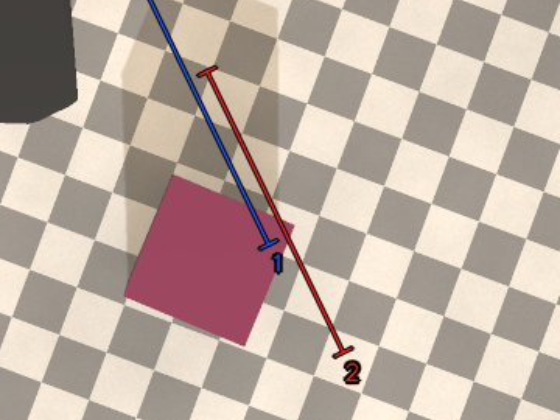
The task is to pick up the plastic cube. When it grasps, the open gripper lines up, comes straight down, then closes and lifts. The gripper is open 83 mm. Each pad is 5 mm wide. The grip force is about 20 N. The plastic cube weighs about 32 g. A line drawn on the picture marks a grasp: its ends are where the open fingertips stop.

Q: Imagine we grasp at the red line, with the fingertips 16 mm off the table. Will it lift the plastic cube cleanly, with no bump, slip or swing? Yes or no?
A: No
